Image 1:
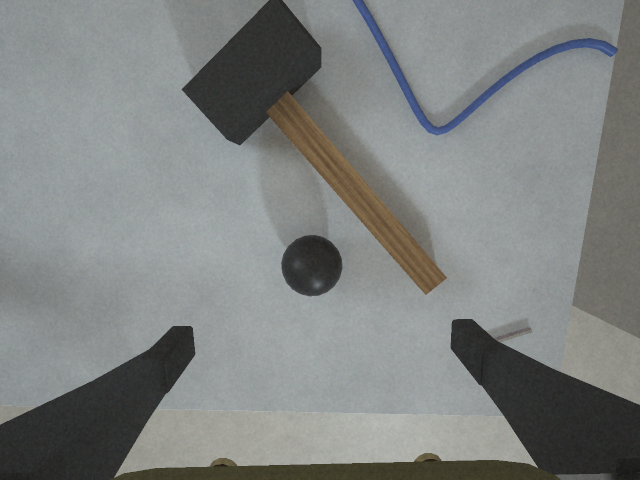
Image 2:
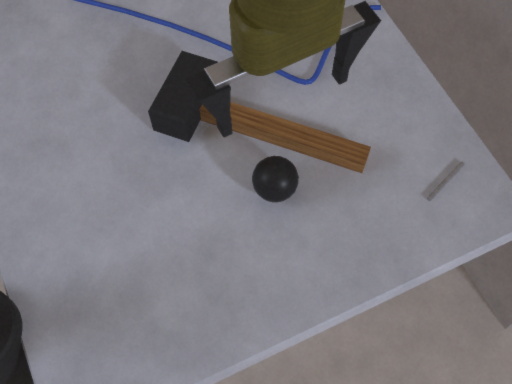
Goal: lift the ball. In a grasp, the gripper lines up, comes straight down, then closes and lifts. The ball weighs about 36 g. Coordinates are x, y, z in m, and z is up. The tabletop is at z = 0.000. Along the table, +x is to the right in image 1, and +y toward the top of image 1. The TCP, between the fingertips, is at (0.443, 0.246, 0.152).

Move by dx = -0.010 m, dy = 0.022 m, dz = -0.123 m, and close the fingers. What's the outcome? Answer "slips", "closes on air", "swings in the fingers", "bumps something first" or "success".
slips

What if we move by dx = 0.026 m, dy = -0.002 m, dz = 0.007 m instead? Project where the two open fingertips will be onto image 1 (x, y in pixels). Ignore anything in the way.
(254, 355) and (524, 348)

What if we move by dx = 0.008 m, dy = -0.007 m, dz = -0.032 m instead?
(233, 324) and (439, 319)

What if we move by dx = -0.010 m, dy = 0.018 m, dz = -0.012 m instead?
(178, 289) and (419, 283)

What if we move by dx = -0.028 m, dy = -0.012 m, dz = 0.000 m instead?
(129, 367) and (381, 360)
